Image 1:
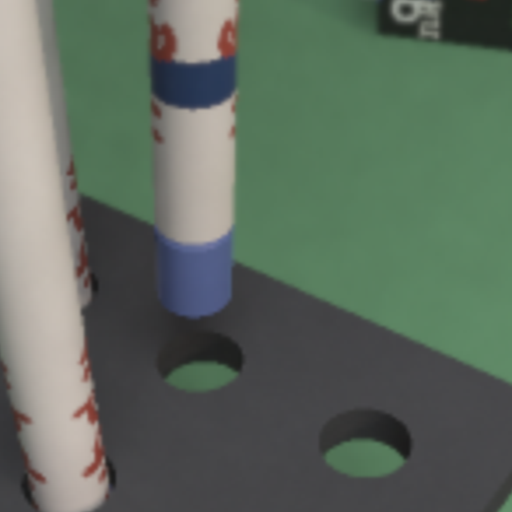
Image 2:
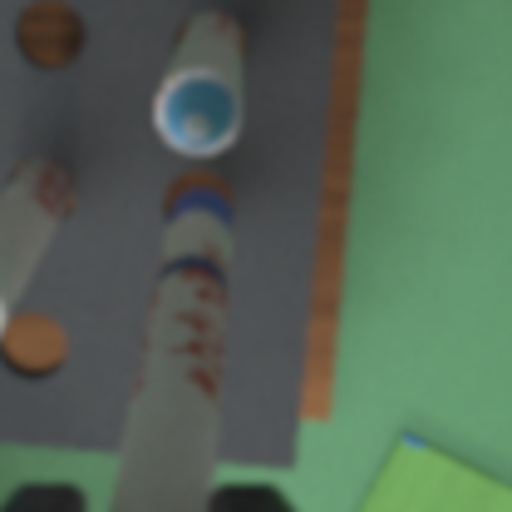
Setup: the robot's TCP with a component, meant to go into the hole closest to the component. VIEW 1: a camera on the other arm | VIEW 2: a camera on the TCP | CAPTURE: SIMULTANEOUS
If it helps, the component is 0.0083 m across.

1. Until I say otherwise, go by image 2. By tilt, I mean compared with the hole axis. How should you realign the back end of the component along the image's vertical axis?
Tilt it up
